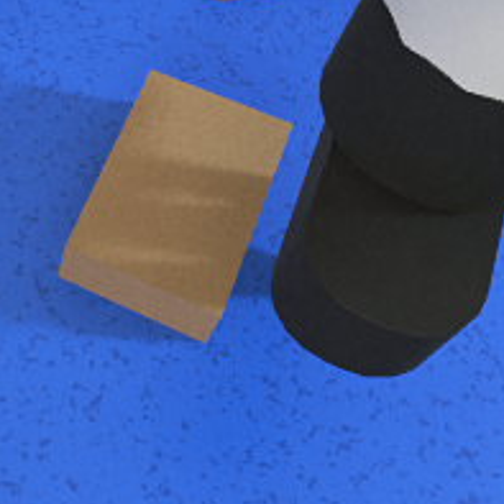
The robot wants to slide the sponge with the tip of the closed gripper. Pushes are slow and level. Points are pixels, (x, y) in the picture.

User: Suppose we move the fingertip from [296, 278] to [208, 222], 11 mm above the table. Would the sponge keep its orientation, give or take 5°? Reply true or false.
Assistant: true
